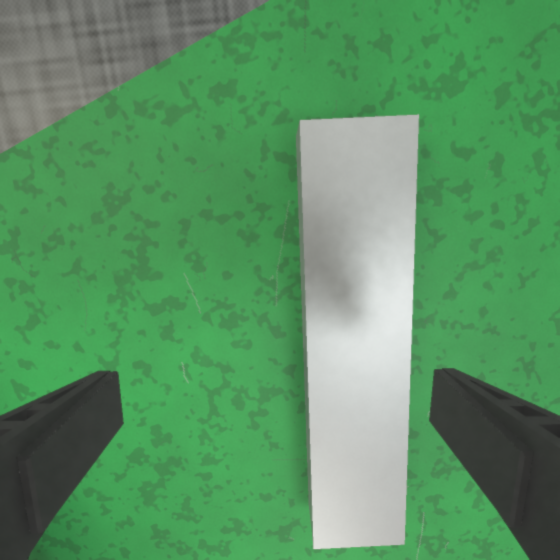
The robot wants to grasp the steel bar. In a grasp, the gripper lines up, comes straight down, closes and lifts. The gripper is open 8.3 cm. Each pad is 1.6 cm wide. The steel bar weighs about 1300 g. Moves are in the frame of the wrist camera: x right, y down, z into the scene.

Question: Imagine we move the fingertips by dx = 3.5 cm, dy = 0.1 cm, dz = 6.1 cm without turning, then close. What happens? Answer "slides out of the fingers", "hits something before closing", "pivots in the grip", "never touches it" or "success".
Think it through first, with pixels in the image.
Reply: Open fingertips: (264, 349) and (444, 348)
Their height above the table: 0.4 cm
Way in: clear.
The fingers overlap it by 1.8 cm from their tips.
Width at the pads: 4.2 cm
Once gripped, the pads press on it head-on.
Weight: about 1300 g
Center of mass: (352, 349), 0.3 cm horizontally from the middle of where it's gripped
The pads can hold that.
Answer: success

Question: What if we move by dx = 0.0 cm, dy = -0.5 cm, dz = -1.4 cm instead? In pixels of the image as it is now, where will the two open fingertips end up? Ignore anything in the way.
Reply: (90, 400) and (460, 397)

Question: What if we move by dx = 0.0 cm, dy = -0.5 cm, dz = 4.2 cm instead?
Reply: (174, 345) and (381, 343)

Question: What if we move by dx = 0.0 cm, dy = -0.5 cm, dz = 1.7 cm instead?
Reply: (148, 363) and (405, 361)

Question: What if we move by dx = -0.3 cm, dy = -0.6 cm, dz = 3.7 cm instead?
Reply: (162, 345) and (378, 344)
